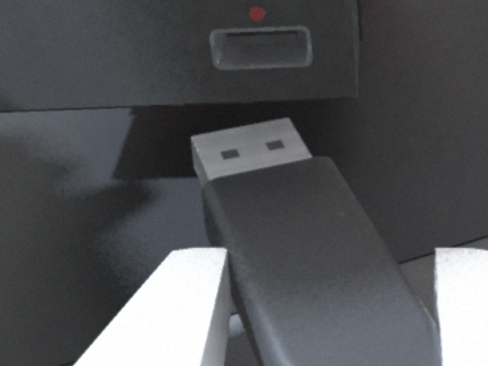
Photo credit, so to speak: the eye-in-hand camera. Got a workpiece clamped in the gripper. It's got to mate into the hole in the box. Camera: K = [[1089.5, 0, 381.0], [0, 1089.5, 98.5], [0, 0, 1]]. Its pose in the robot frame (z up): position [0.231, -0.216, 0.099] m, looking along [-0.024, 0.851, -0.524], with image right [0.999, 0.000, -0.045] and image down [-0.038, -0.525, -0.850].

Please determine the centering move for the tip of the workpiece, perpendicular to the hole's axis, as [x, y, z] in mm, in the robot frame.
[0.0, 0.0, -0.7]
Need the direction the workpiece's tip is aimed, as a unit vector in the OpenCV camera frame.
[-0.36, -0.46, 0.81]
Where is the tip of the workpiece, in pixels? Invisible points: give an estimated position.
(241, 141)
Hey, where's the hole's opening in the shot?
(261, 48)
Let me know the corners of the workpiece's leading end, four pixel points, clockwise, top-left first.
(190, 135), (288, 116), (290, 148), (193, 167)
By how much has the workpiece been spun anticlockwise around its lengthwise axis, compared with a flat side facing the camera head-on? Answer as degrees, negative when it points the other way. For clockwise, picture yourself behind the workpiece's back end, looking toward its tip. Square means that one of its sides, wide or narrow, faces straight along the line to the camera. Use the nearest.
-19
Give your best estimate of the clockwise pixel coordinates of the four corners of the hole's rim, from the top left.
(213, 33), (305, 29), (308, 62), (217, 66)
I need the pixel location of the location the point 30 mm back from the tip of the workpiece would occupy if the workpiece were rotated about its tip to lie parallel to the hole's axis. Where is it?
(207, 316)
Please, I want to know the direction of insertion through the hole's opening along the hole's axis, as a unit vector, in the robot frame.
[0.00, 1.00, 0.00]
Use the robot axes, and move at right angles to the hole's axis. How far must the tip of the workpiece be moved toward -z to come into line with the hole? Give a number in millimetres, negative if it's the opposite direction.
1
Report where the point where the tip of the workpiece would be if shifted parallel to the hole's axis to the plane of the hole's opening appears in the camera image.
(260, 43)
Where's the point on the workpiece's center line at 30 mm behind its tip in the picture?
(319, 294)
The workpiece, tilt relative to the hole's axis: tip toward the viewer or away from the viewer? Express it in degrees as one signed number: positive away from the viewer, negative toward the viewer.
7
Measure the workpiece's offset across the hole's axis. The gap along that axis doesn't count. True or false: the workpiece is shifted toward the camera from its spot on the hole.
True
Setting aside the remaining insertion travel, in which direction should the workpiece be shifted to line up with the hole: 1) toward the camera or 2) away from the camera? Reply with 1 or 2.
2
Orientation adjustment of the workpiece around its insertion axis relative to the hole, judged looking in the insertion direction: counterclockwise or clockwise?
counterclockwise
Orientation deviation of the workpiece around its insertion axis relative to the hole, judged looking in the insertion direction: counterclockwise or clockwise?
clockwise
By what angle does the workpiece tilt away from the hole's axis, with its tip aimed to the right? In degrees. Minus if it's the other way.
-20
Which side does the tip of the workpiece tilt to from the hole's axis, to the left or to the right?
left
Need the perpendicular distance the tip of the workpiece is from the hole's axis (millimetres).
1 mm
